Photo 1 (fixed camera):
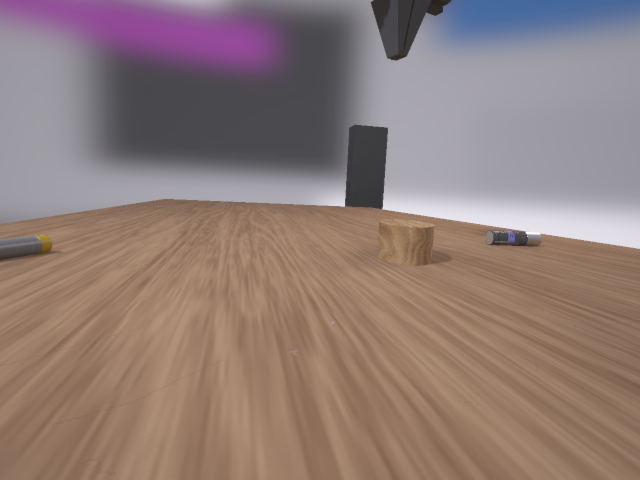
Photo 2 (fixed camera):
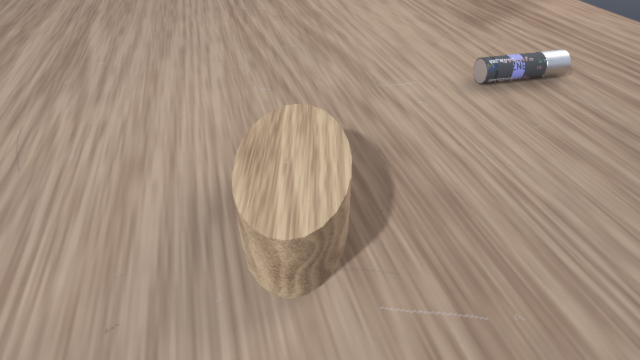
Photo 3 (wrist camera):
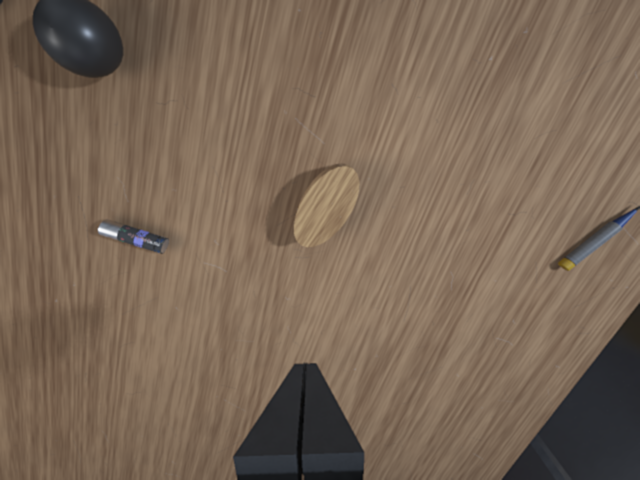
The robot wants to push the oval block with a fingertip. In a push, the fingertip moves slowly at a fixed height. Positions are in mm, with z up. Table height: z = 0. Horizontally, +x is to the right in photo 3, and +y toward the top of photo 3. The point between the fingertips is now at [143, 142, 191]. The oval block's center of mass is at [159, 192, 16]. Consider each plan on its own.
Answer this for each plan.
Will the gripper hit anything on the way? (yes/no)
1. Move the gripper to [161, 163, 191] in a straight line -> no
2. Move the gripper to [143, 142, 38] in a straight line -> no
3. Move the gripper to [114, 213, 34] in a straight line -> no
